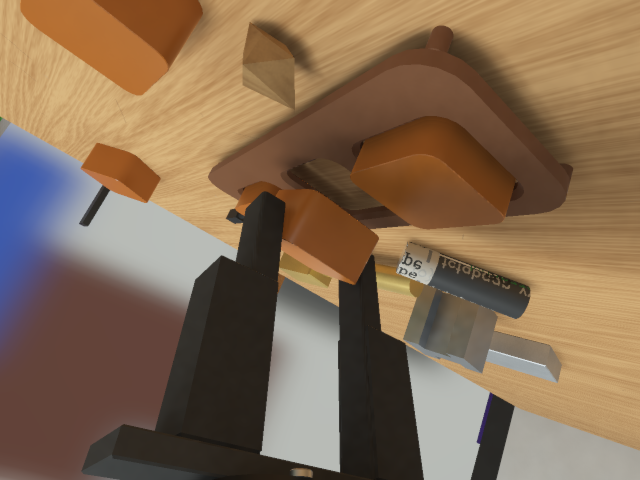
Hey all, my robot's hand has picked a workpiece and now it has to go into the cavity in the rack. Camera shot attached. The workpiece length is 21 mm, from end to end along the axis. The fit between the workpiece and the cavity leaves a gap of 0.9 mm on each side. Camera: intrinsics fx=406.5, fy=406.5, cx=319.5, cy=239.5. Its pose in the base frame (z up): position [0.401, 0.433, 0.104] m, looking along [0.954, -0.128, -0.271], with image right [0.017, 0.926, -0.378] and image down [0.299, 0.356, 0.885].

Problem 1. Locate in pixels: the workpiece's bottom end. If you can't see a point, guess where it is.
x=327, y=213

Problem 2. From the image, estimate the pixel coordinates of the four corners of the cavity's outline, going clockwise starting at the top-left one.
x=279, y=176, x=327, y=158, x=400, y=212, x=344, y=219

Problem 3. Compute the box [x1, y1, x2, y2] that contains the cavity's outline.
[279, 158, 400, 219]

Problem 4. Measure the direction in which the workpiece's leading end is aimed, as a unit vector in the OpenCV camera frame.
[0.48, -0.86, 0.17]

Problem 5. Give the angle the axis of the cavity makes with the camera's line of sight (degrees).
67

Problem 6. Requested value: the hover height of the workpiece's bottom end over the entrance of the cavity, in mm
10

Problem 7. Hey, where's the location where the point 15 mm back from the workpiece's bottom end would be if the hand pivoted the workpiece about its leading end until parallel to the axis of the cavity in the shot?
x=313, y=246

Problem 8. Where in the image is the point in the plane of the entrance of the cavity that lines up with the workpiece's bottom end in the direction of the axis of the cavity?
x=336, y=193

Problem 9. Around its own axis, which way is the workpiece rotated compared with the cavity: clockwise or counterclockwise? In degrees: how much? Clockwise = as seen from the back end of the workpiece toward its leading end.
1 degree clockwise

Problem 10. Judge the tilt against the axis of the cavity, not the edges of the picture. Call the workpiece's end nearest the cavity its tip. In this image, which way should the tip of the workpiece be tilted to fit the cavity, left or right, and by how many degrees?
Left, 6 degrees

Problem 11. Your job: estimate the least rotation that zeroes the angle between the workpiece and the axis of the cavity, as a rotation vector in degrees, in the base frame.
[-7, -5, 0]

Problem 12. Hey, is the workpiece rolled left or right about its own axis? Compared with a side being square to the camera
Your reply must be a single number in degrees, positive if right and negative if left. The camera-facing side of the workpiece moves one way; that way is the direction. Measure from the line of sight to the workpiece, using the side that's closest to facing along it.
27

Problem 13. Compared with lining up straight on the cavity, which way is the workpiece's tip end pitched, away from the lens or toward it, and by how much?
Toward the lens, 6°

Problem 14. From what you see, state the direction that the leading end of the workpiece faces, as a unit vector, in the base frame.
[-0.09, 0.11, -0.99]

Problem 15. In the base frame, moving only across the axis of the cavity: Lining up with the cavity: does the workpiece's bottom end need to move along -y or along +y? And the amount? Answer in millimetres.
0 mm

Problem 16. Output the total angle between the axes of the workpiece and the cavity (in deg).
8
